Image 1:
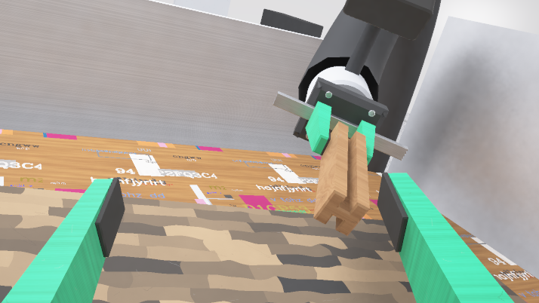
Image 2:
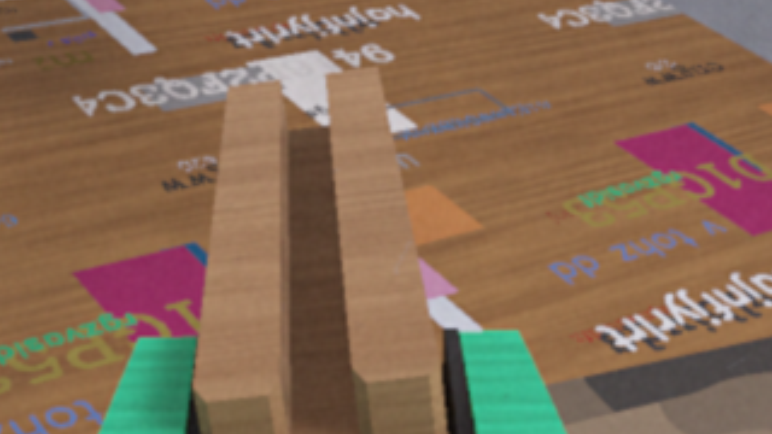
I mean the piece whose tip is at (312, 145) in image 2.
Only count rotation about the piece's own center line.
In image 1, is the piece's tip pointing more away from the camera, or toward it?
toward
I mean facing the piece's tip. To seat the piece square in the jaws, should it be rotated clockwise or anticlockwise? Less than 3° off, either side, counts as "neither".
anticlockwise
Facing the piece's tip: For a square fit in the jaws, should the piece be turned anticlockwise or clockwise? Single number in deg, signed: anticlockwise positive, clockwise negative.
6
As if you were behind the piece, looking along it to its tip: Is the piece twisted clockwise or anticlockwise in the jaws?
anticlockwise
